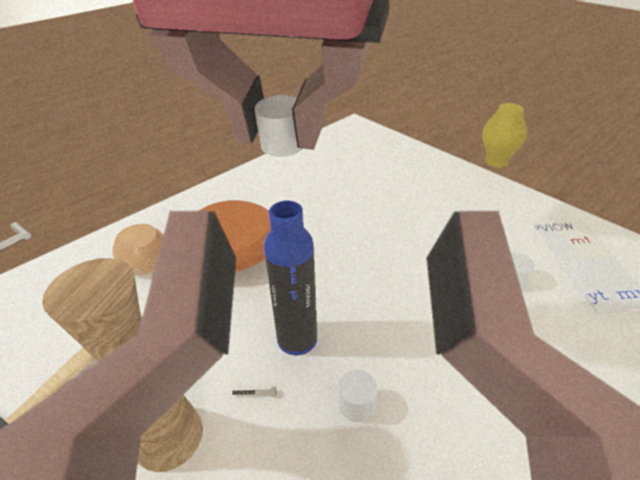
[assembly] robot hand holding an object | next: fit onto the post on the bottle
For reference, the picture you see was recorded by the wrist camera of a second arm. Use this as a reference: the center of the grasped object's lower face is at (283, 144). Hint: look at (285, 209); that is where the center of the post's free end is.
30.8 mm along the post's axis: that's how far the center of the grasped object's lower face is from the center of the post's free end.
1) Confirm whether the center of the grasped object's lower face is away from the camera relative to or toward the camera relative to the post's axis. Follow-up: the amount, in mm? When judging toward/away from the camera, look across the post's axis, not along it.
away, 10.4 mm
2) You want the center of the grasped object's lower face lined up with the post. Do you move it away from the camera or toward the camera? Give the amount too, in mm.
toward, 10.4 mm
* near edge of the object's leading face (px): (284, 157)
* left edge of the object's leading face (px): (261, 146)
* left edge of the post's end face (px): (268, 211)
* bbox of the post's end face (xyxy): [268, 199, 302, 220]
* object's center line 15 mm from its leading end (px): (279, 116)
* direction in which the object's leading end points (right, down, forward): [0.05, 0.70, 0.71]
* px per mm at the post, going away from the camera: 1.2
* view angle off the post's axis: 53.3°
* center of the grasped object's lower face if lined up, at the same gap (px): (280, 155)
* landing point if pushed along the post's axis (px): (287, 197)
